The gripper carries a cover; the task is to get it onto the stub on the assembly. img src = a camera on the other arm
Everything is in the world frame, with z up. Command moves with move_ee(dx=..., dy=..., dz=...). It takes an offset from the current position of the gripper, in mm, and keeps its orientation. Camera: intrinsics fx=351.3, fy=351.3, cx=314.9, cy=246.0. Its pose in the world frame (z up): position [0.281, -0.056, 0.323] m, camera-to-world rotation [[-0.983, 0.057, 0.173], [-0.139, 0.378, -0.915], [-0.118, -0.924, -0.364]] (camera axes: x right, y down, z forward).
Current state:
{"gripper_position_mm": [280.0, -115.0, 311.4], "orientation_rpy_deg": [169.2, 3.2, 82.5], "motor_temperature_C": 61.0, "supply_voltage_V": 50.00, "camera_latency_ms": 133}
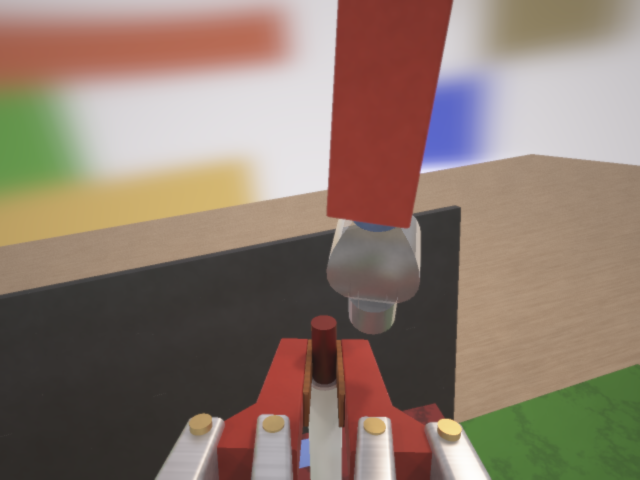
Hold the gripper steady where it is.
move_ee(dx=0.0, dy=0.0, dz=0.0)
